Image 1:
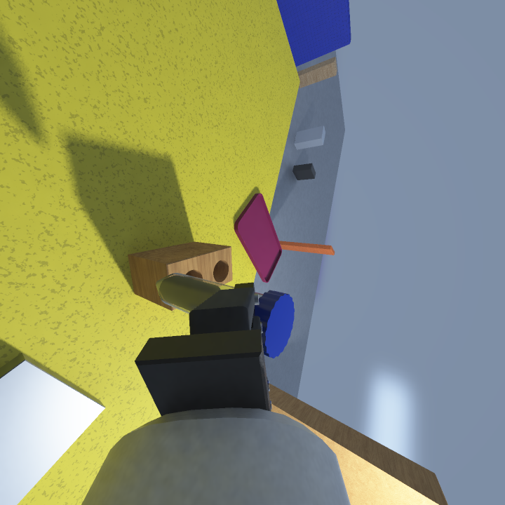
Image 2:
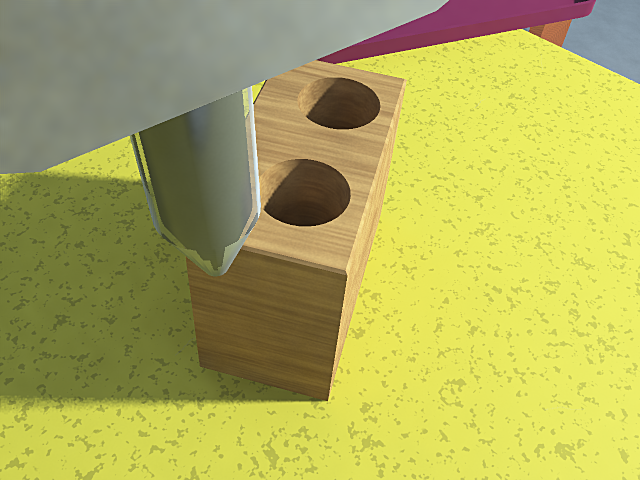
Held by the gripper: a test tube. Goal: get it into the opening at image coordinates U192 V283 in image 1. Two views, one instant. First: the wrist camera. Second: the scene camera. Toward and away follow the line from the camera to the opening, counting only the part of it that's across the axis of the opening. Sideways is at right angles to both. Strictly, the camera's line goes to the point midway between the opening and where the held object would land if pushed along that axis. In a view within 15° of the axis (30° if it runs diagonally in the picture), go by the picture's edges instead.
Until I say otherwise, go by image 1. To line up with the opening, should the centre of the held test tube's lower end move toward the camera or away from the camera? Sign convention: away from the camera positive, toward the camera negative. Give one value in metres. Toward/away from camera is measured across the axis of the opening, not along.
+0.0423

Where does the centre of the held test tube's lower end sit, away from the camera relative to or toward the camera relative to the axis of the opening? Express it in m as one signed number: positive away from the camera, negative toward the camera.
-0.0423

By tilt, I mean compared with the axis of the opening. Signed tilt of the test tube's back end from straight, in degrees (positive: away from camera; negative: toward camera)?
-3°

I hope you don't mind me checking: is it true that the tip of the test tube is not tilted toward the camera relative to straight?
Yes
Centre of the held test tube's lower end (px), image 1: (159, 283)
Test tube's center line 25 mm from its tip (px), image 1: (174, 288)
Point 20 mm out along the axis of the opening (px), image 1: (204, 286)
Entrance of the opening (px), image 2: (303, 191)
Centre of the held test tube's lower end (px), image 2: (216, 266)
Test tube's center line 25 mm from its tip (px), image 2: (206, 208)
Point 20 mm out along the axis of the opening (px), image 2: (306, 145)
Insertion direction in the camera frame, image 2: [-0.07, 0.65, 0.75]
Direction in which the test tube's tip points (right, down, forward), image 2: [-0.02, 0.63, 0.78]
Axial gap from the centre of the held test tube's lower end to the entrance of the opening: 0.0037 m
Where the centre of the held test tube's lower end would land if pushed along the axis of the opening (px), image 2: (217, 274)
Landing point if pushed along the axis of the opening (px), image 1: (157, 282)

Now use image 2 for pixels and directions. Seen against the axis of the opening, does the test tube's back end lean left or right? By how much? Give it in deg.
3° left
